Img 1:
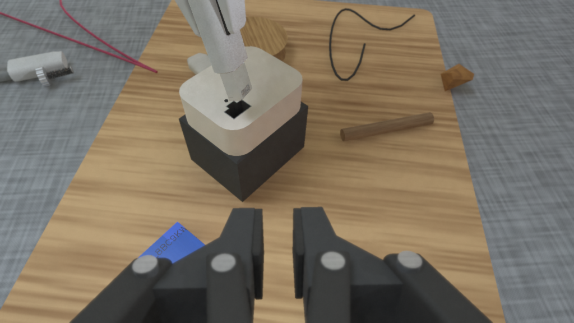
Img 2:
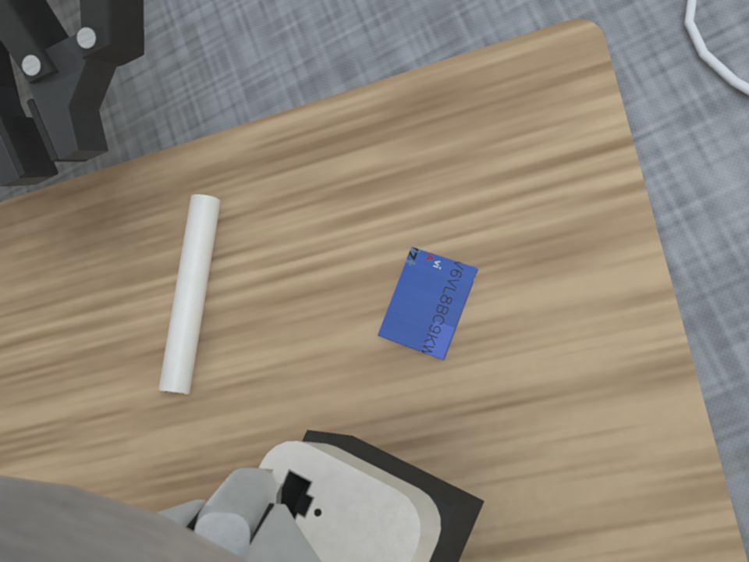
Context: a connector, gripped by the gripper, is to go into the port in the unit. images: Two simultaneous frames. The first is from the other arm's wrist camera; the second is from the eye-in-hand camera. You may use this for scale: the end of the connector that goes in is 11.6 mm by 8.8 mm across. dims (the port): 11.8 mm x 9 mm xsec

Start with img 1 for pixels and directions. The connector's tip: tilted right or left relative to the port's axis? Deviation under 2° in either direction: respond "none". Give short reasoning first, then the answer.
Tip at [241, 95]
30 mm back along its center line: [220, 32]
If it were straight, that would be at [235, 39]
The difference has a component of 14.5 px left
At about 2.43 px/mm, that's 14.5 / 2.43 = 6.0 mm
Its rear end leans asin(6.0 / 30) = 12° that way, so its tip points right
=> right
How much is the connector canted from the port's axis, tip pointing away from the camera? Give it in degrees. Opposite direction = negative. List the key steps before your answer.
If it were straight, the connector would be seen about 47° from end-on
It's seen about 66° from end-on
Its rear end leans 66 - 47 = 19° away from the camera, so its tip points toward the camera
=> -19
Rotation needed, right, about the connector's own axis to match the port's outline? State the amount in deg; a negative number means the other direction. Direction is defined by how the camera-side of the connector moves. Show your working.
Across its tip, its midline runs from [233, 95] to [249, 94]
Matched to the port, that would run from [235, 93] to [247, 96]
So it's rolled about 20° right
=> -20
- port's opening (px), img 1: [237, 109]
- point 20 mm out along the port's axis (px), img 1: [234, 77]
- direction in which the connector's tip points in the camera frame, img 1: [0.22, 0.78, 0.59]
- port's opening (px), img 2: [290, 497]
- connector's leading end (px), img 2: [259, 491]
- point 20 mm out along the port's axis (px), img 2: [256, 499]
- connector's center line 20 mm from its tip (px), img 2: [247, 511]
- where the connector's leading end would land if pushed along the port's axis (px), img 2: [279, 491]
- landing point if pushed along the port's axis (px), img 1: [242, 112]
